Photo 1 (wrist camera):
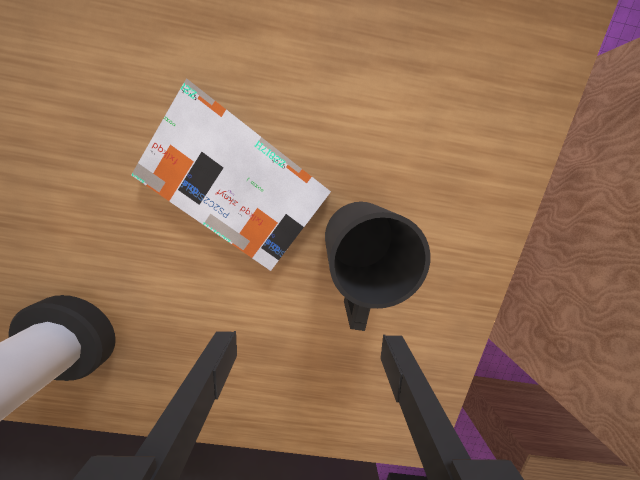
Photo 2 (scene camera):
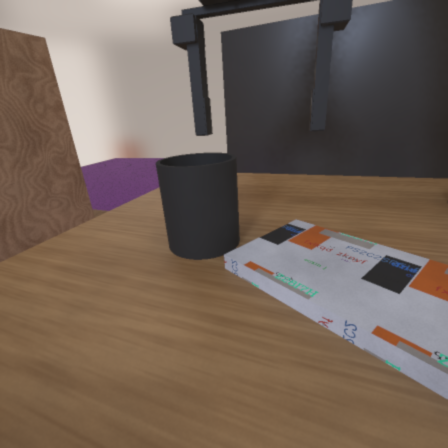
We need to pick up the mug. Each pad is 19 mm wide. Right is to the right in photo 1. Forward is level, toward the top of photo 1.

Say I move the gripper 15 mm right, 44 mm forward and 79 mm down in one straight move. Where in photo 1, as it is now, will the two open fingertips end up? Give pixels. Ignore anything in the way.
(275, 247) and (378, 251)

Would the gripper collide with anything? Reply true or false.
true
